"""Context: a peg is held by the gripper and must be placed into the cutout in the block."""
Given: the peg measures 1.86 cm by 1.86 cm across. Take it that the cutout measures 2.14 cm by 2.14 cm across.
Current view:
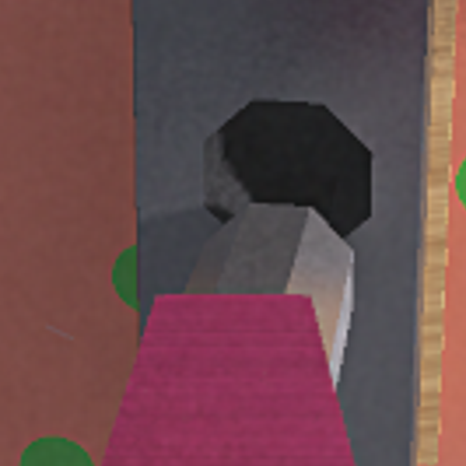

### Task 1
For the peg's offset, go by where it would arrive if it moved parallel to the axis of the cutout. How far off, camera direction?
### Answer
10.8 mm too far from the camera.
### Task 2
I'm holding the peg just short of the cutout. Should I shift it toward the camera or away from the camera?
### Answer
I should shift it toward the camera.
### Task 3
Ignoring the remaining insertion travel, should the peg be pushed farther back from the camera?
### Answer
No.
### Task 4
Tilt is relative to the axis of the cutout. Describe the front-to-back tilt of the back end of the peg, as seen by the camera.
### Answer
Leaning toward the camera
